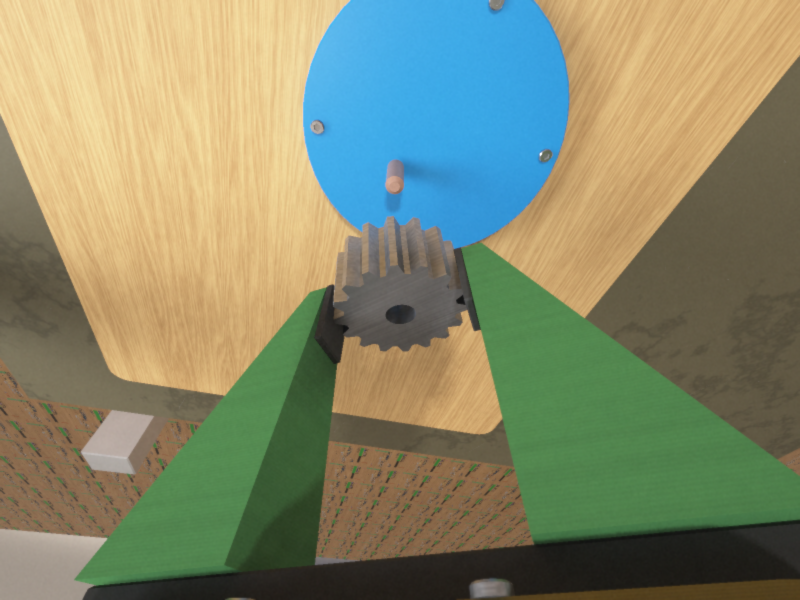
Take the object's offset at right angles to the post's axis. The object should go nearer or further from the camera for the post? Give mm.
Nearer, 5 mm.
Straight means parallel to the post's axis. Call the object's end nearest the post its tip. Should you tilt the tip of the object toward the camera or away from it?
away
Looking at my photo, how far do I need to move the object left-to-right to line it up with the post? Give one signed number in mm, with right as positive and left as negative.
-2 mm
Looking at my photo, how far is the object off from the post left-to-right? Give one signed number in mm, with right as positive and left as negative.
+2 mm
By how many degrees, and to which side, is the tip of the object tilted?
5° to the left
